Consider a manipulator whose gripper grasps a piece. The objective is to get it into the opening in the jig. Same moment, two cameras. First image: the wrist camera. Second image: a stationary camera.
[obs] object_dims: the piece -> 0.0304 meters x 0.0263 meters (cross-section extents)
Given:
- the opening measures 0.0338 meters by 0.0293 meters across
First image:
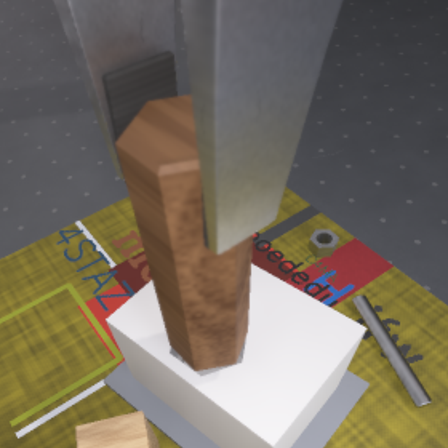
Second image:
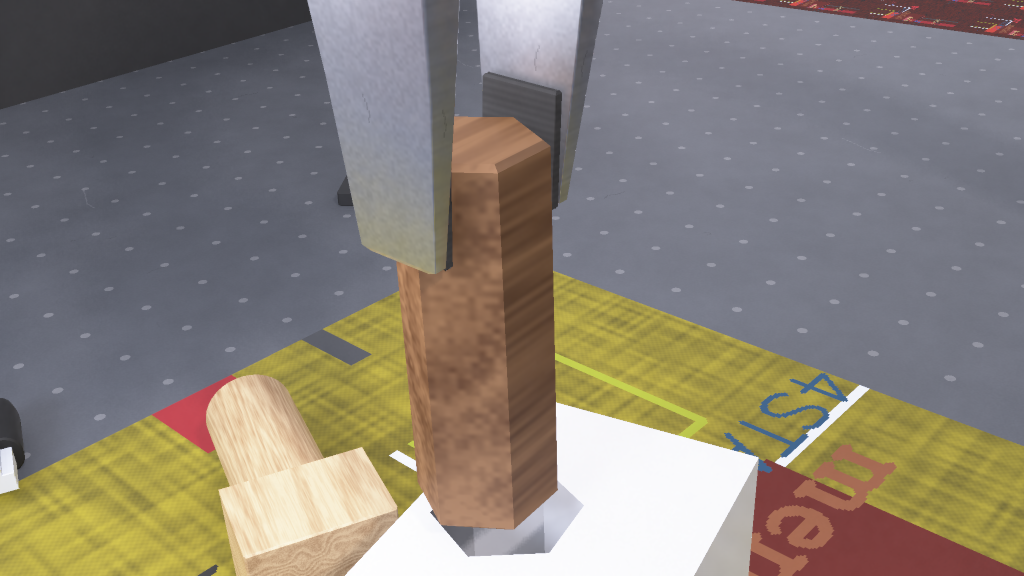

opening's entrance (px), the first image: [209, 340]
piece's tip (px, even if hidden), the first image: [209, 340]
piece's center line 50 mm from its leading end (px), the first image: [198, 238]
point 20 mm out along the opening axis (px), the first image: [206, 309]
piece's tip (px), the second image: [487, 490]
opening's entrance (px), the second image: [507, 508]
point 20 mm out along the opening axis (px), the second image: [503, 434]
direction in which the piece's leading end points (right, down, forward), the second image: [0.04, 0.88, 0.47]
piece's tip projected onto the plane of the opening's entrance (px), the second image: [488, 513]
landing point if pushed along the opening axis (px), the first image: [210, 348]
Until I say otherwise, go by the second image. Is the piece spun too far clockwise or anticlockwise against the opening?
clockwise
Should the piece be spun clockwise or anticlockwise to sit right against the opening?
anticlockwise
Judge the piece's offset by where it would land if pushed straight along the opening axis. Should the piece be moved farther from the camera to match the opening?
Yes
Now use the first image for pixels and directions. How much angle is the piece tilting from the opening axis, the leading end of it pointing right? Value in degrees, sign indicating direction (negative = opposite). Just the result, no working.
0
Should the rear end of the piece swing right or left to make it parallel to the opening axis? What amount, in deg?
0°
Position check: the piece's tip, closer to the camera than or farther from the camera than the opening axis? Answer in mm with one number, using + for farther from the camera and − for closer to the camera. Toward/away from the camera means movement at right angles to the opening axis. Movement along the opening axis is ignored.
-4.2
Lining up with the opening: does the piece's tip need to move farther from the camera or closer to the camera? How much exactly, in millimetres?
farther, 4.2 mm
